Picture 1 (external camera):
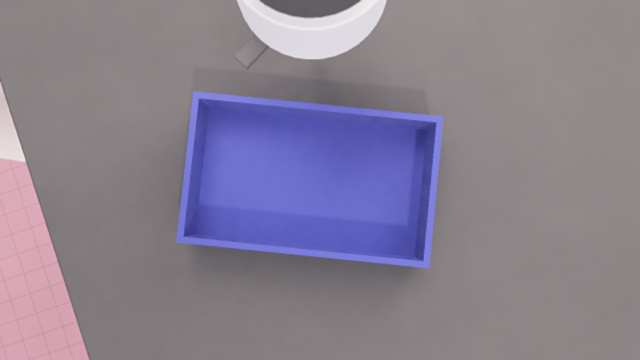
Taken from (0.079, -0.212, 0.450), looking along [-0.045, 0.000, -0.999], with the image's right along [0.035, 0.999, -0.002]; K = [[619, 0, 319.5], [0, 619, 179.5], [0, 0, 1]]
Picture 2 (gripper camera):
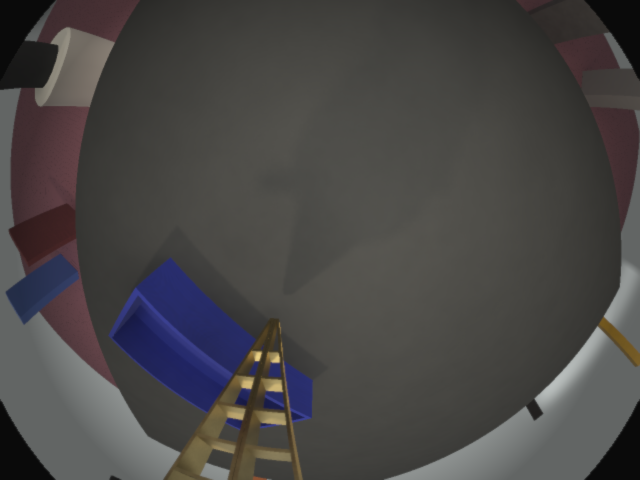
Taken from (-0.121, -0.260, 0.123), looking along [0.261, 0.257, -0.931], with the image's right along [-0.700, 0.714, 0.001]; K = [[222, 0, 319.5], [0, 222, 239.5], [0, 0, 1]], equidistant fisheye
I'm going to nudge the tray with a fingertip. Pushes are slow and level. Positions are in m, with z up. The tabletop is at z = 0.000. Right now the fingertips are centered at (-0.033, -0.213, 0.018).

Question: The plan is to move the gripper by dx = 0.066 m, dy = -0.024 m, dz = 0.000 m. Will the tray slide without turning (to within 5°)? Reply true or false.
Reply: false

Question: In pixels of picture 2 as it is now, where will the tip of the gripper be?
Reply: (201, 342)

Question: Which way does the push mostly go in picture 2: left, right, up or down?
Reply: left

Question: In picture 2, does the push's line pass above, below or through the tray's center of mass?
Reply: Above it
